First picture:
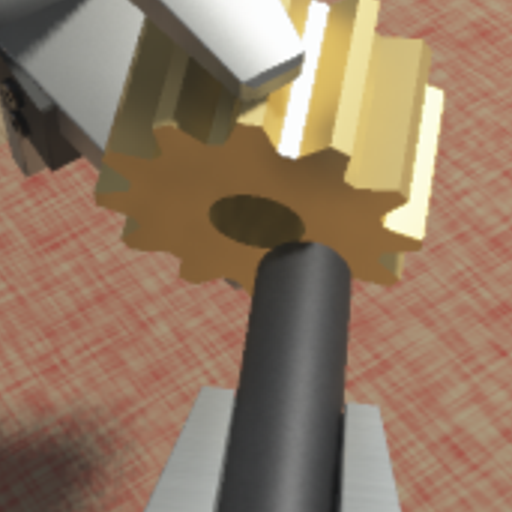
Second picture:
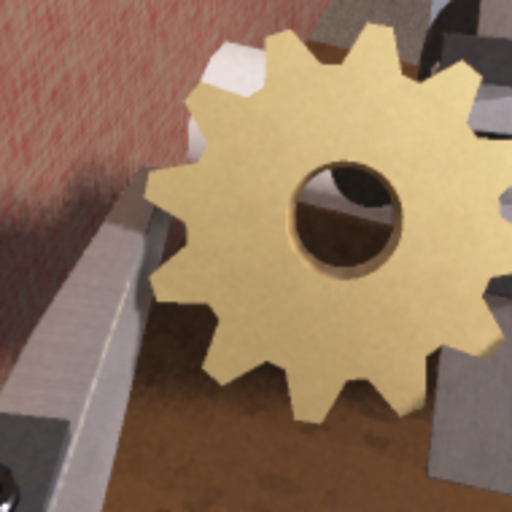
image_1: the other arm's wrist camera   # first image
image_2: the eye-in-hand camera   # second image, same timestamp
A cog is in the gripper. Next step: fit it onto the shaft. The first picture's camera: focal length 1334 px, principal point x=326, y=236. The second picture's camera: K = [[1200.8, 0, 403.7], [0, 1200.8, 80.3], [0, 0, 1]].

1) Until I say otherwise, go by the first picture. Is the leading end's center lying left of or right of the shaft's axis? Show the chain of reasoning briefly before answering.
Leading end at x=256, y=222, shaft at x=303, y=278
Gap along the axis ≈ 9.1 mm
Pushed straight on, it lands at x=249, y=267
Its miss has a component of 55.8 px left
Scale that way ≈ 8.27 px/mm
Offset = 55.8 / 8.27 = 6.7 mm
So: Left
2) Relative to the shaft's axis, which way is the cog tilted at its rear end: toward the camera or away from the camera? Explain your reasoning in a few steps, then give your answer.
Leading end at x=256, y=222
20 mm back along its center line: x=284, y=97
If it were straight, that would be at x=271, y=136
The difference has a component of 46.3 px toward the camera
At about 6.22 px/mm, that's 46.3 / 6.22 = 7.4 mm
Its rear end leans asin(7.4 / 20) = 22° that way, so its leading end points away from the camera
So: Toward
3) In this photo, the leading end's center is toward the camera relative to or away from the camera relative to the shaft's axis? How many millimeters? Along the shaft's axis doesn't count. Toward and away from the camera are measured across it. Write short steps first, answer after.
The first picture: leading end at x=256, y=222, shaft at x=303, y=278
The second picture: leading end at x=344, y=216, shaft at x=370, y=162
Let g be the gap along the axis, d the offset away from the first picture's camera, and s the offset to the right in the first picture
s ≈ -6.8 mm
In the first picture it looks 6.4 mm out along the axis: 0.63 g - 0.77 d - 0.03 s = 6.4
In the second picture it looks 3.1 mm out along the axis: 0.36 g + 0.93 d - 0.06 s = 3.1
Solving: g = 9.1 mm, d = -0.6 mm
So: Toward, 0.6 mm
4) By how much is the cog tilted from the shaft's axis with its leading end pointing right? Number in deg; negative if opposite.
-3
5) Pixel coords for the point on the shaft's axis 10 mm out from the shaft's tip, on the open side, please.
x=309, y=229
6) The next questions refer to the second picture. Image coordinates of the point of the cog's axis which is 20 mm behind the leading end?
x=344, y=219
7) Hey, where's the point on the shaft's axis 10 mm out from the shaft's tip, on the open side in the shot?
x=341, y=162
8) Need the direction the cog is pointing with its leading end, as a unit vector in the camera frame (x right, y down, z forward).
[-0.05, 0.10, 0.99]
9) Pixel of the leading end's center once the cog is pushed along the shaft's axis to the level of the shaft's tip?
x=370, y=214
